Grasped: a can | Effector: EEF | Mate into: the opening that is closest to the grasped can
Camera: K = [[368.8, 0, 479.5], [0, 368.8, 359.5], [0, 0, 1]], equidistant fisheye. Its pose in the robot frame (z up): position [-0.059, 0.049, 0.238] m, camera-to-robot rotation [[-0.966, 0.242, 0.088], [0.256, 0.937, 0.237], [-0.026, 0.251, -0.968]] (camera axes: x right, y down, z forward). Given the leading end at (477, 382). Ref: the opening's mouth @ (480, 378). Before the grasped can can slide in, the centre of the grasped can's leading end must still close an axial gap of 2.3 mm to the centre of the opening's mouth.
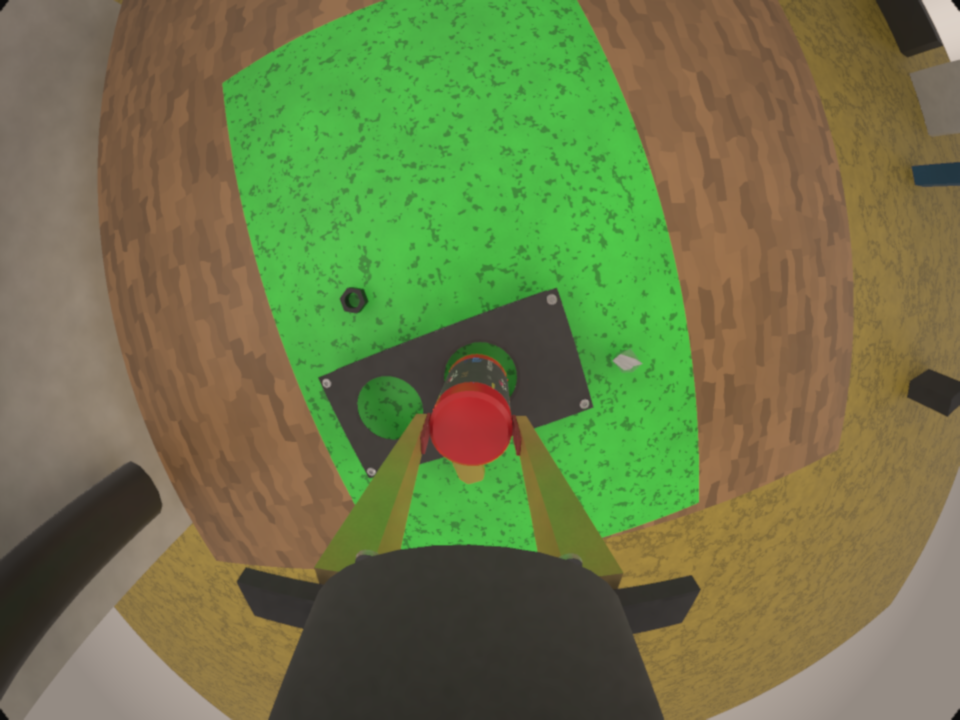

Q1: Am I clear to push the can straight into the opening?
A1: Yes. It's lined up and straight, so push it straight in.

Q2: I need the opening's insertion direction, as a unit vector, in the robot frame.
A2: [0.00, 0.00, -1.00]

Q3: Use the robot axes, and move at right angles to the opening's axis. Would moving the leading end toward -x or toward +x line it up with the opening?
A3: -x

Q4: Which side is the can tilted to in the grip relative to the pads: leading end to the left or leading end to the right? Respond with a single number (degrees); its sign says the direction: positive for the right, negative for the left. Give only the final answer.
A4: 3

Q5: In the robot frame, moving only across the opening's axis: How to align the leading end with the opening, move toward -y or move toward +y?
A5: -y

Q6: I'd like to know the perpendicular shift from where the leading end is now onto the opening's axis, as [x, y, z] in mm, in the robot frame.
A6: [-2.3, -1.5, 0.0]
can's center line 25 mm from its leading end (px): (475, 397)
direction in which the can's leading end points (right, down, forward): [0.04, -0.25, 0.97]
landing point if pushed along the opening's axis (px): (477, 381)
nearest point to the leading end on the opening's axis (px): (480, 379)
